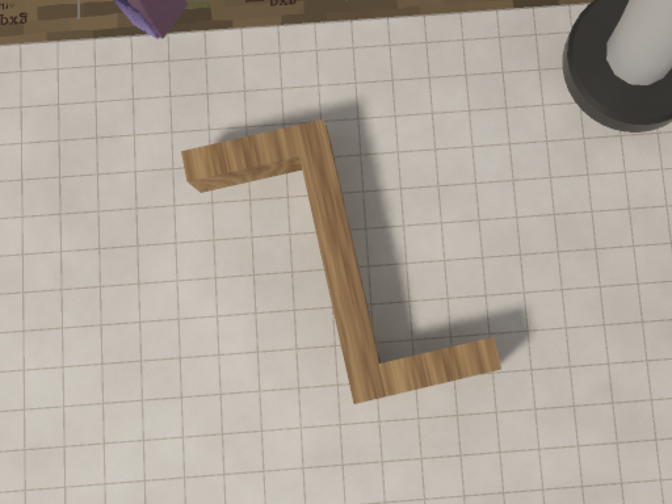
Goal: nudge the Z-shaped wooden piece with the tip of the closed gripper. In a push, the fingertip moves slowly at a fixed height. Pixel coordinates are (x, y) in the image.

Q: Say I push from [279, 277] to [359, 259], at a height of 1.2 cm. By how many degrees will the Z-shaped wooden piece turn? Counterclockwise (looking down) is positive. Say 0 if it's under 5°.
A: 0
